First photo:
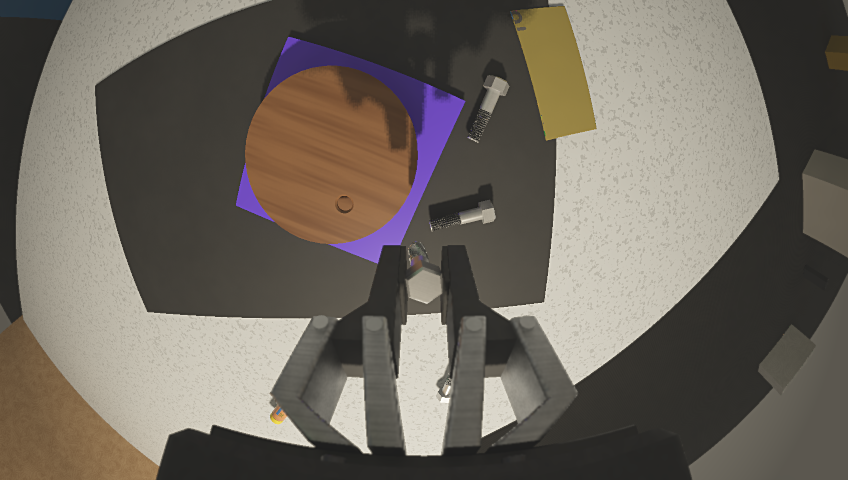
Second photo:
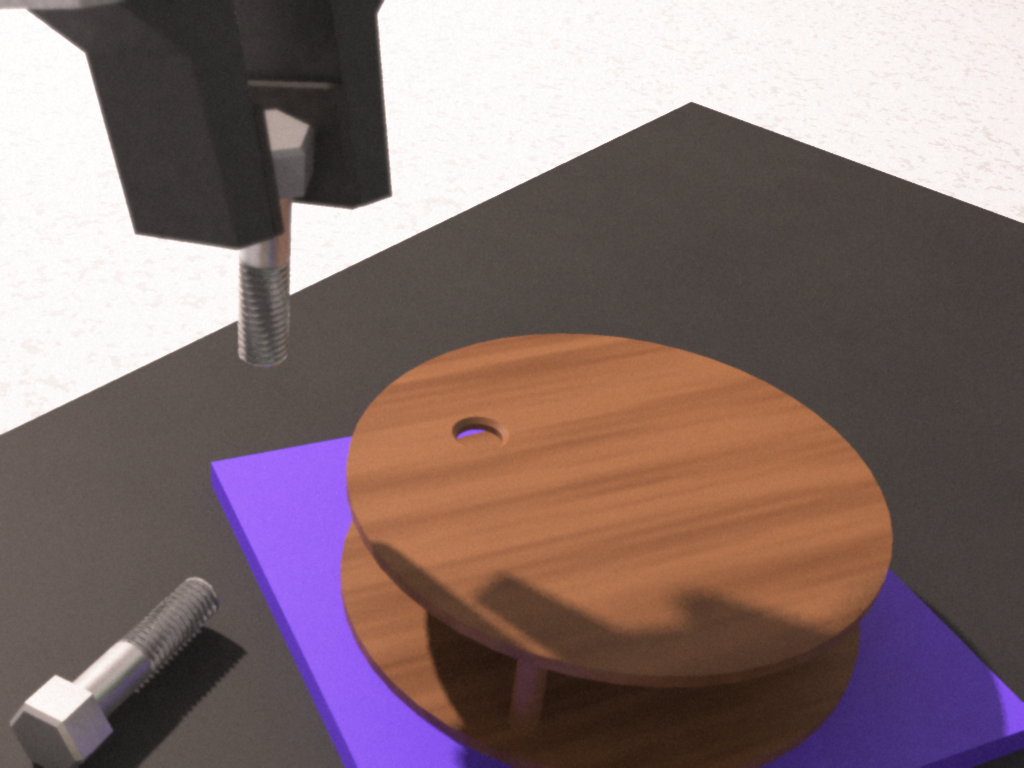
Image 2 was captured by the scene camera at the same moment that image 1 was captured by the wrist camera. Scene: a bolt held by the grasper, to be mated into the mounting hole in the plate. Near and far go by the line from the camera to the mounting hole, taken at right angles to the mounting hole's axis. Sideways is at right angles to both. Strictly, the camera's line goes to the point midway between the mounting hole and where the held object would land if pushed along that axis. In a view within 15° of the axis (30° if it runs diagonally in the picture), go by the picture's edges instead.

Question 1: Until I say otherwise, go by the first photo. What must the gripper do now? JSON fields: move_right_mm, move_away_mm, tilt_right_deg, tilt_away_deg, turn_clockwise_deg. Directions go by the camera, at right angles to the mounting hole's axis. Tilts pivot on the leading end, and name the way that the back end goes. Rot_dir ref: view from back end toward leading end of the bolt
{"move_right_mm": -41.2, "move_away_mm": -0.9, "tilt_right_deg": -2, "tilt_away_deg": 5, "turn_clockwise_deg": 0}
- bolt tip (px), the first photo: (416, 249)
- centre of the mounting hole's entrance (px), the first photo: (344, 204)
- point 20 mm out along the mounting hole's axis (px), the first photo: (335, 214)
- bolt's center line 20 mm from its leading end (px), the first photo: (420, 265)
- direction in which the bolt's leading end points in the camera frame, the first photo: [-0.09, -0.29, 0.95]
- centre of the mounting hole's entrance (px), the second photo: (480, 433)
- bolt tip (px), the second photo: (263, 353)
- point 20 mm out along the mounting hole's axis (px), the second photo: (491, 339)
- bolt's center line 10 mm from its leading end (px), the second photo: (263, 302)
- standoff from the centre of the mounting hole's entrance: 25.1 mm
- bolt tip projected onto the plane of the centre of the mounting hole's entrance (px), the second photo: (261, 478)
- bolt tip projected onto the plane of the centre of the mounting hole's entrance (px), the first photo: (416, 231)
